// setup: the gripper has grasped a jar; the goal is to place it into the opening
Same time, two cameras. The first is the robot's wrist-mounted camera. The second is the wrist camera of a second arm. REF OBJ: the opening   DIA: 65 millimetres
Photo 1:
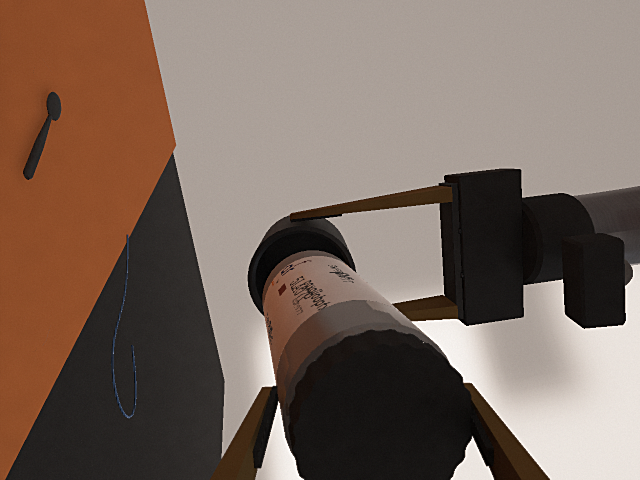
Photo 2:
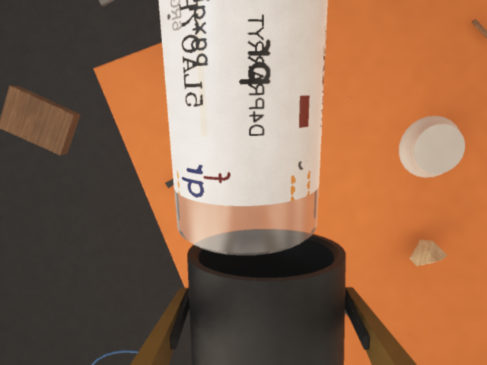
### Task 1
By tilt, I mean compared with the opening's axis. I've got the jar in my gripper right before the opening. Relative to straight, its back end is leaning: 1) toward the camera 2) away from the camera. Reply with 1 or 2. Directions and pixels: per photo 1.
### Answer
1
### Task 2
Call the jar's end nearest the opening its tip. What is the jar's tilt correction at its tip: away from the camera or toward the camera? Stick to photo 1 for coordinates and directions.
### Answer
The tip needs 2° toward the camera.
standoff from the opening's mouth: 13.8 mm
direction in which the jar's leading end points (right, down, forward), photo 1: [-0.18, -0.16, 0.97]
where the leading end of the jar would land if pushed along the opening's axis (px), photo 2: (247, 252)
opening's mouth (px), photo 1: (302, 279)
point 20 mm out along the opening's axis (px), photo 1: (301, 288)
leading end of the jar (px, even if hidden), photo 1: (310, 297)
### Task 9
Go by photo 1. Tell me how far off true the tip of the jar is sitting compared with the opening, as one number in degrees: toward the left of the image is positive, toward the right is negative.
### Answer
9°
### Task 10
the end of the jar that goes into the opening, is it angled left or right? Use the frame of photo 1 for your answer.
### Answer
left
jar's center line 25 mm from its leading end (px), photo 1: (317, 309)
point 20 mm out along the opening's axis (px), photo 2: (264, 208)
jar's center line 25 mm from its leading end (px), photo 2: (246, 172)
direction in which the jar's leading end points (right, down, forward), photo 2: [0.02, 0.96, 0.28]
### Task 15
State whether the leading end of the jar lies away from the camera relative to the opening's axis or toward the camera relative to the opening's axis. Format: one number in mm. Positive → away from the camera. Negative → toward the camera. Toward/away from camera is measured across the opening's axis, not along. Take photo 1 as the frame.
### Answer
7.8
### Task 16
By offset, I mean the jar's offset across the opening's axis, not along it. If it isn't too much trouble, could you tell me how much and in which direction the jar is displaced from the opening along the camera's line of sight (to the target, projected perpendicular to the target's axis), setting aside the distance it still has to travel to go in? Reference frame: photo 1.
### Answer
7.8 mm away from the camera
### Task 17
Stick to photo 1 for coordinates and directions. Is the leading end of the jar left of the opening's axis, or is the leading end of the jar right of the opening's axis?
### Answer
right
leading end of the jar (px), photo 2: (247, 223)
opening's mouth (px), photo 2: (265, 248)
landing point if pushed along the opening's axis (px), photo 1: (310, 290)
